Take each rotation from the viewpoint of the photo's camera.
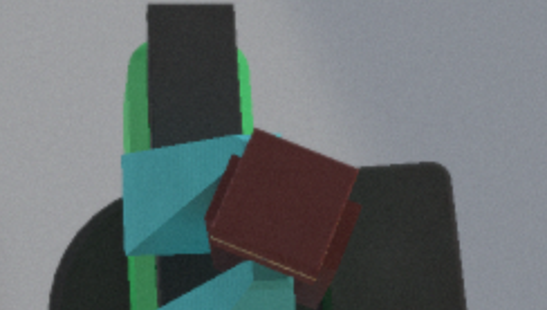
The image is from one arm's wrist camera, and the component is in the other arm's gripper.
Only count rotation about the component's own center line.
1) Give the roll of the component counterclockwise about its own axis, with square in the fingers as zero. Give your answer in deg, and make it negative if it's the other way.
-26.7
